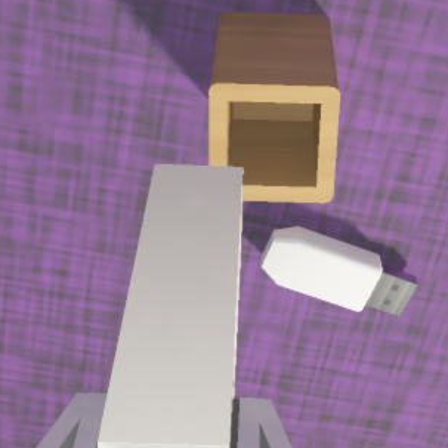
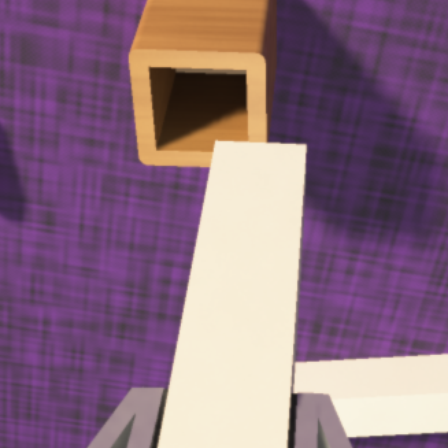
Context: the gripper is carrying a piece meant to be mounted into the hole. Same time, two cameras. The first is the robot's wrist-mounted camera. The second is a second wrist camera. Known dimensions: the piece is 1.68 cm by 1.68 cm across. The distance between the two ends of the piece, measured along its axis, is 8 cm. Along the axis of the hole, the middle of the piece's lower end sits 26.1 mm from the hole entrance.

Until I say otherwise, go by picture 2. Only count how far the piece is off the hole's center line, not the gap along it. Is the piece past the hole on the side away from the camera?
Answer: No

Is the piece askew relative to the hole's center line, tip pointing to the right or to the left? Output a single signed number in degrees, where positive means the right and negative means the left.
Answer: 0

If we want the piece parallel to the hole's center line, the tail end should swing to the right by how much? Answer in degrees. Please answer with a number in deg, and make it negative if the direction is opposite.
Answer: 0

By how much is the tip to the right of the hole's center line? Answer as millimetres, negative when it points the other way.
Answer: +14.1

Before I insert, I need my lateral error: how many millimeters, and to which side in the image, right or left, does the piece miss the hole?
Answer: 14.1 mm, right

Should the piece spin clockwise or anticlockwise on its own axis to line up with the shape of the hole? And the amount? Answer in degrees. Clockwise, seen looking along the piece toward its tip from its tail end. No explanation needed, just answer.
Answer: anticlockwise, 1 deg

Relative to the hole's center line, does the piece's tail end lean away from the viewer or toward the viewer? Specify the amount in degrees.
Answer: 0 deg
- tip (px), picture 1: [198, 204]
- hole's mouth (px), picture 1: [273, 145]
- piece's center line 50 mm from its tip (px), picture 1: [180, 357]
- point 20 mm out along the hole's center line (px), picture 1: [272, 188]
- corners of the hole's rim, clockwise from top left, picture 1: [227, 100], [321, 103], [316, 187], [226, 184]
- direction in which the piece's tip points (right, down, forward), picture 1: [-0.02, -0.56, 0.83]
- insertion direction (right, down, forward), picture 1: [-0.01, -0.56, 0.83]
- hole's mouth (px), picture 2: [200, 111]
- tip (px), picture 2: [261, 180]
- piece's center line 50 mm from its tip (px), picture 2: [239, 361]
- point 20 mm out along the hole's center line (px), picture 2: [189, 163]
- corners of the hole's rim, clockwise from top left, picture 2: [148, 66], [246, 69], [248, 153], [156, 150]
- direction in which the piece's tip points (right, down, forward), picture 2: [0.00, -0.64, 0.77]
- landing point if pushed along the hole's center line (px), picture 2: [268, 110]
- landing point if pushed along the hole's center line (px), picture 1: [206, 145]
